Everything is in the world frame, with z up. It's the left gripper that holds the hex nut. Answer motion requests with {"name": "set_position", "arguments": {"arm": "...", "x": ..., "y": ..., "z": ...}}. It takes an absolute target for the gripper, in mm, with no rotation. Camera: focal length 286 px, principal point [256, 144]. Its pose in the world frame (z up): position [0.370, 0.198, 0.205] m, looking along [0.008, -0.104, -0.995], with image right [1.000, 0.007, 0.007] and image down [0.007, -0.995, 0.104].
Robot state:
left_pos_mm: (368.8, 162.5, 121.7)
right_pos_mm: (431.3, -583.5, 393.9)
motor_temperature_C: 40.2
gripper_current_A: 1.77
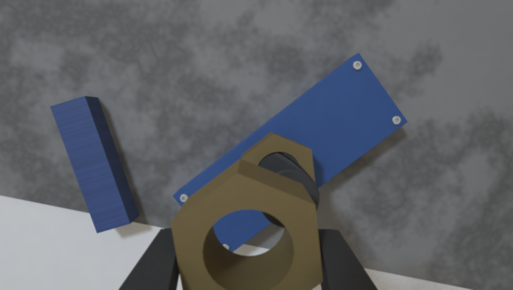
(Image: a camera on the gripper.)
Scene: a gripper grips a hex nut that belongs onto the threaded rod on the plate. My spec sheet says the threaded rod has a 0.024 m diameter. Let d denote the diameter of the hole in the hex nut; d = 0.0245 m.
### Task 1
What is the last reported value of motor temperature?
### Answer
40.2 C
